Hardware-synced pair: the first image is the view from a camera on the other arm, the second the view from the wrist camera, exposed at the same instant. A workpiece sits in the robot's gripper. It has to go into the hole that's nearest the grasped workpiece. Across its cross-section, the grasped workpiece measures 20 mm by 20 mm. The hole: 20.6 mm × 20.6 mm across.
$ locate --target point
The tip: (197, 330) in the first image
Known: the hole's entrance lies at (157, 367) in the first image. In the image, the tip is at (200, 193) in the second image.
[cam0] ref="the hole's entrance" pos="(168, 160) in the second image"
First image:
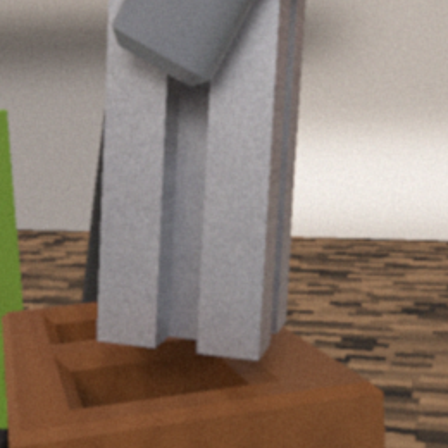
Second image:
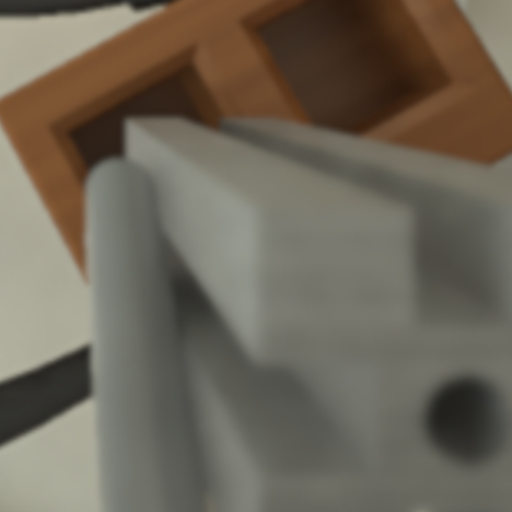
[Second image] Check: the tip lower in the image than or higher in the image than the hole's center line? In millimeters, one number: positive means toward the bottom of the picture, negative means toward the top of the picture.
4.5

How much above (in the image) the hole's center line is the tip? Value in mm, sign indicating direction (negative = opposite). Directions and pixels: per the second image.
-4.5

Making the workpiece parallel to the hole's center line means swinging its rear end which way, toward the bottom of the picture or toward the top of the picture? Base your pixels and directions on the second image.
up

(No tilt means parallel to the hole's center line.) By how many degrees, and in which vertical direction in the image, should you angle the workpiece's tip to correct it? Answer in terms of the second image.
6.5° down

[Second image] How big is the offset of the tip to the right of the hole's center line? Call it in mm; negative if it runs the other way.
3.8

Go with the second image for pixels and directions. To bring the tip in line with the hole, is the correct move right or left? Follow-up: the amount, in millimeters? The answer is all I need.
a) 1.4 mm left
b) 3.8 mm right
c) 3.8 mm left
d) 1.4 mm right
c

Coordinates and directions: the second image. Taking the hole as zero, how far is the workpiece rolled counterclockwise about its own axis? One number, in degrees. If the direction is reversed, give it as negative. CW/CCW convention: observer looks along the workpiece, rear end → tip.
-28.9
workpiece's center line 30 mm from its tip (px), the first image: (209, 98)
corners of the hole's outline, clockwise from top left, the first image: (69, 357), (215, 338), (259, 378), (85, 402)
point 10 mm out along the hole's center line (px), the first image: (152, 289)
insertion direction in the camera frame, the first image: [0.06, 0.99, 0.09]
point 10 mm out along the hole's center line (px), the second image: (176, 158)
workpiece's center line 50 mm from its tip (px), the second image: (292, 271)
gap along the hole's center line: 3.9 mm
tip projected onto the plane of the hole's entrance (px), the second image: (196, 193)
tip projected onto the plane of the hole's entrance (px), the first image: (199, 358)

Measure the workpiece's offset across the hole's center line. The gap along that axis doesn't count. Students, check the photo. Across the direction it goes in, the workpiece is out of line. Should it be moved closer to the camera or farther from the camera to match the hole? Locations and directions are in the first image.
Closer

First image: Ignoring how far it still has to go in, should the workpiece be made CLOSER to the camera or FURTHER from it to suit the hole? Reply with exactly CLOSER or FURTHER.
CLOSER
